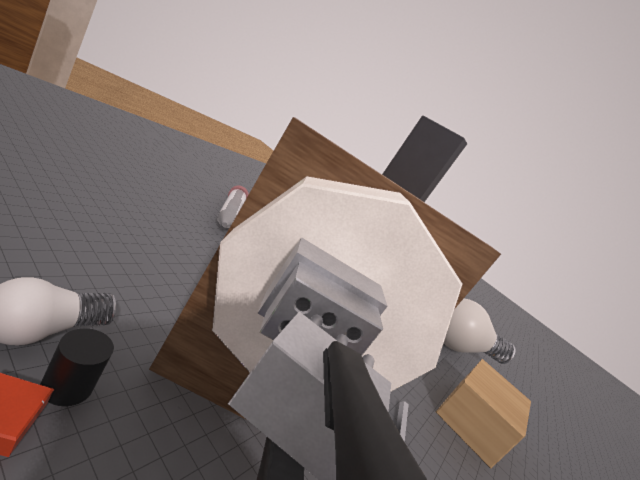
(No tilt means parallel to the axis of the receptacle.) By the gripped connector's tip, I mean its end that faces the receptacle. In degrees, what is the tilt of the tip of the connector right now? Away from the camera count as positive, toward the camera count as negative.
+8°
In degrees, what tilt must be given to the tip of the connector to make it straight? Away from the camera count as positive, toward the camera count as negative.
-8°
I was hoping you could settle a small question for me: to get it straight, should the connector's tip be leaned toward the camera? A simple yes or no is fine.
Yes
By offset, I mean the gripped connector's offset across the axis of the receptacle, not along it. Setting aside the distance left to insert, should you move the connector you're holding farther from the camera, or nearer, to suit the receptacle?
Nearer
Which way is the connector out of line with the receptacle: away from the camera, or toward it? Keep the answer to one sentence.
It is out of line away from the camera.
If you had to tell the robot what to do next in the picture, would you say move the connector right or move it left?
I'd say move it left.
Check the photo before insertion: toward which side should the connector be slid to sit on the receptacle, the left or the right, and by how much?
The left, 3.5 mm
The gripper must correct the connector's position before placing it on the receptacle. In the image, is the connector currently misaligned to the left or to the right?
To the right
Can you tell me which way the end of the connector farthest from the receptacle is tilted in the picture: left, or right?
Left
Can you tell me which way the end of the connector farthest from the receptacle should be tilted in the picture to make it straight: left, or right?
Right
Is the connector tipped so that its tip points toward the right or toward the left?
Its tip points toward the right.
